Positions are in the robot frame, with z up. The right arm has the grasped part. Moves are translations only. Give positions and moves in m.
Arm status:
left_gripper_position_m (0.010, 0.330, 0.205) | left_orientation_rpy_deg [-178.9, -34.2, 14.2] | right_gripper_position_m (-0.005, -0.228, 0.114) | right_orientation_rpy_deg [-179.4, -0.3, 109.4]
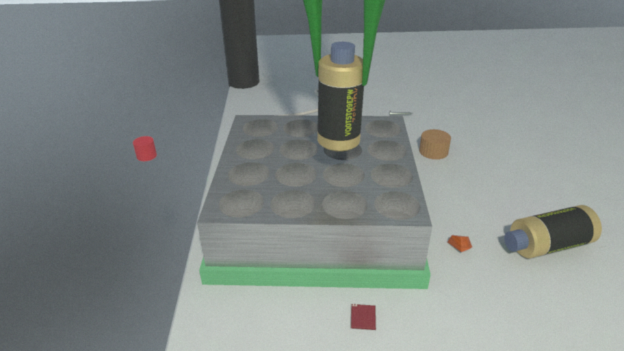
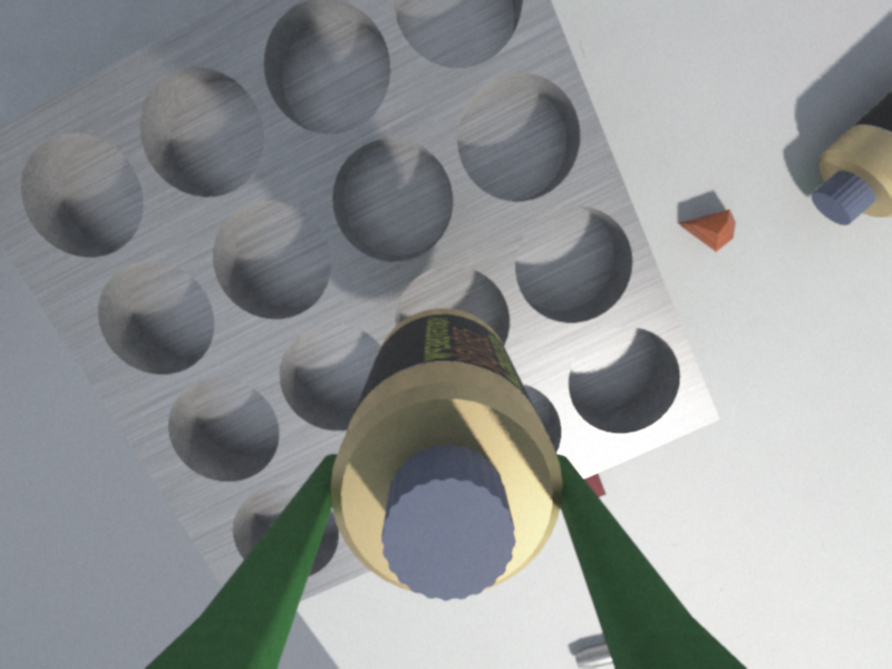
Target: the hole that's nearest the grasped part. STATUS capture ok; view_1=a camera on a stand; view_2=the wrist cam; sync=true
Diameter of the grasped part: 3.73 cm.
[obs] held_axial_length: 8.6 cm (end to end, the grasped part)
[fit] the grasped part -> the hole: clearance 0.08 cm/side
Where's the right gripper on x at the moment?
-0.005 m

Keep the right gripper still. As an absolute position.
(-0.005, -0.228, 0.114)
